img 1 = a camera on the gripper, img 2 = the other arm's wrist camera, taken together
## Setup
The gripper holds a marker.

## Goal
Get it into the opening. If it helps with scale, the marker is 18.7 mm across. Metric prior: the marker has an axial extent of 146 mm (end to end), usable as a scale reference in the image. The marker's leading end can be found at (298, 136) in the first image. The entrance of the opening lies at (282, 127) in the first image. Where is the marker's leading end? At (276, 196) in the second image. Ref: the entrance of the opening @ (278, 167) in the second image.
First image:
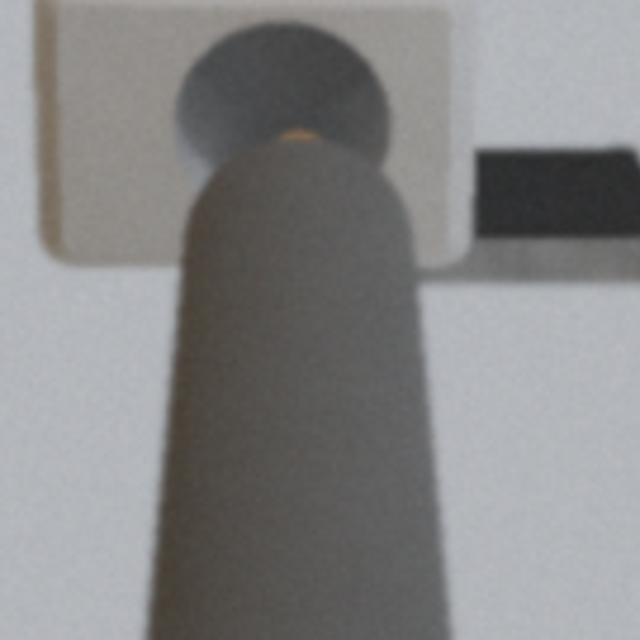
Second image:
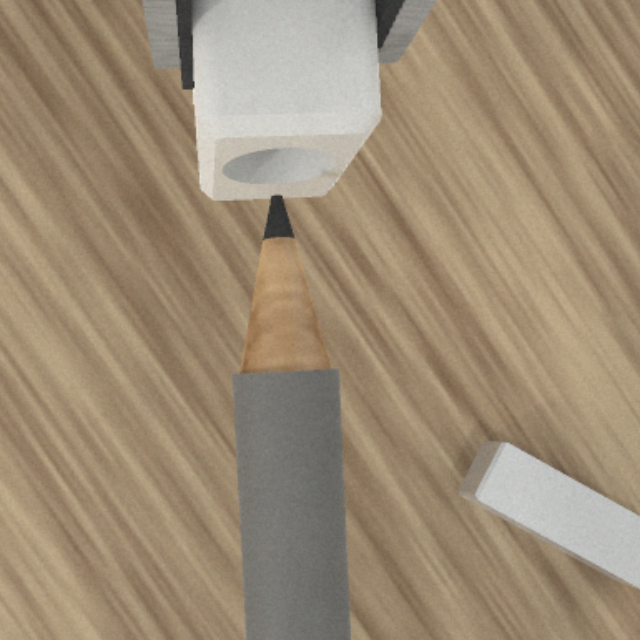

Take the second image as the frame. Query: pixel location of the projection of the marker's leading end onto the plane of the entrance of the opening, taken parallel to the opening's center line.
(274, 165)

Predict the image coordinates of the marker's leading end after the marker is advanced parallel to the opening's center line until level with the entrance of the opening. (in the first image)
(298, 118)

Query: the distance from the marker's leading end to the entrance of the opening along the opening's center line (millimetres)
5.3 mm

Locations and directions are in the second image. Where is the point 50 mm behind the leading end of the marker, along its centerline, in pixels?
(290, 483)

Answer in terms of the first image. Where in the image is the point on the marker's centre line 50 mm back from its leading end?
(298, 338)

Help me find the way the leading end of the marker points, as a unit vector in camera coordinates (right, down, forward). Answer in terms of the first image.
[0.00, -0.34, 0.94]

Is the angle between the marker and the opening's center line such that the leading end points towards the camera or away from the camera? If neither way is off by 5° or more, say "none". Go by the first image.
none

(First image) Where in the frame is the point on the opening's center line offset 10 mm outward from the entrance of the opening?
(281, 163)

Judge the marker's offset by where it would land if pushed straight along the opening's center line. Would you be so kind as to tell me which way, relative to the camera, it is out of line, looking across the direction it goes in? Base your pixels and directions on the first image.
Toward the camera

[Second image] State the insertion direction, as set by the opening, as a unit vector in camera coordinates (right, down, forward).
[-0.07, -1.00, -0.06]

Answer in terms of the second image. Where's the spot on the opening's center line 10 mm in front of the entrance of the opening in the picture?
(282, 225)
